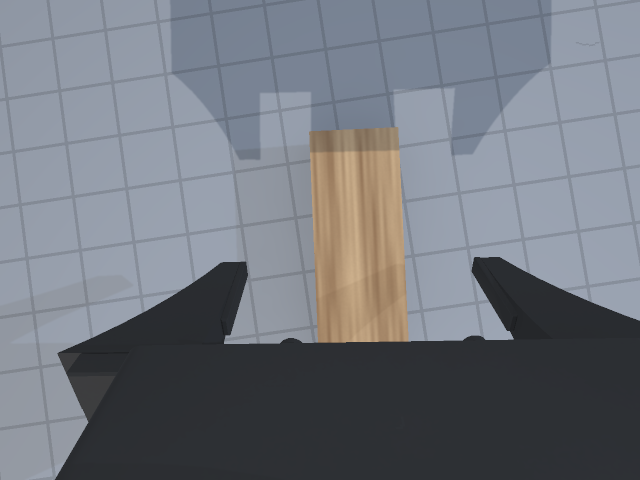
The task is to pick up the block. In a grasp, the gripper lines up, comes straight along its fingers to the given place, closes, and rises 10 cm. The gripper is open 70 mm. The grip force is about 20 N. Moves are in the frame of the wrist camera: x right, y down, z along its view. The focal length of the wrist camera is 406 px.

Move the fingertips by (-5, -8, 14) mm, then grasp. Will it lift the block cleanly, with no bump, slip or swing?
Yes
